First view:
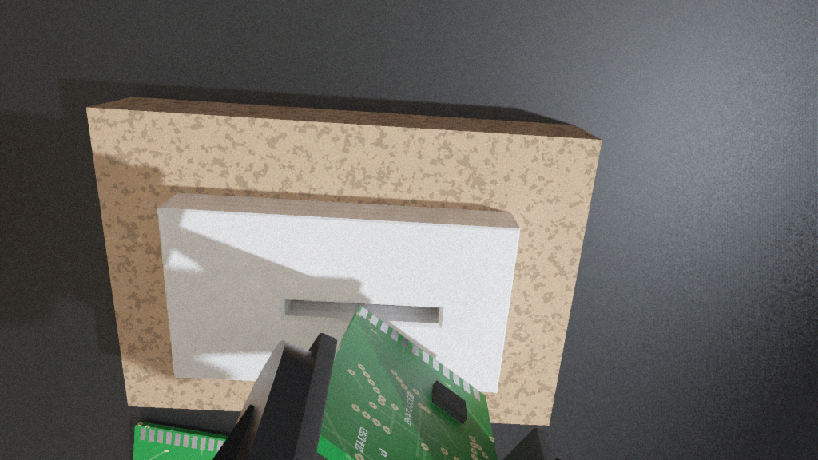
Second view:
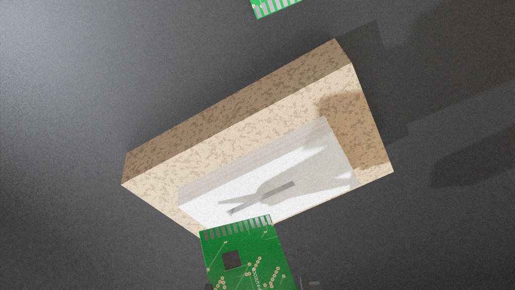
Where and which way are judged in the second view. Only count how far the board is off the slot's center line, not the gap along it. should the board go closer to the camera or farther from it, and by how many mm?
closer to the camera, 1.5 mm

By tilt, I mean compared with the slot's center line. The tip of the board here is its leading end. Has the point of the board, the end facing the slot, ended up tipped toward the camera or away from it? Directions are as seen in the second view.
Toward the camera

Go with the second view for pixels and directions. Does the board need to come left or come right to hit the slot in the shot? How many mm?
Right, 10.4 mm

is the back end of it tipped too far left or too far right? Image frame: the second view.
right

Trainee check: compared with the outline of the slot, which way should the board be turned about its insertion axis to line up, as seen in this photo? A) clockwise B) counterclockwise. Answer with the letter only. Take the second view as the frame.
B

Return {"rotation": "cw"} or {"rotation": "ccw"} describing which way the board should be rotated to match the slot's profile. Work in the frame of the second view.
{"rotation": "ccw"}
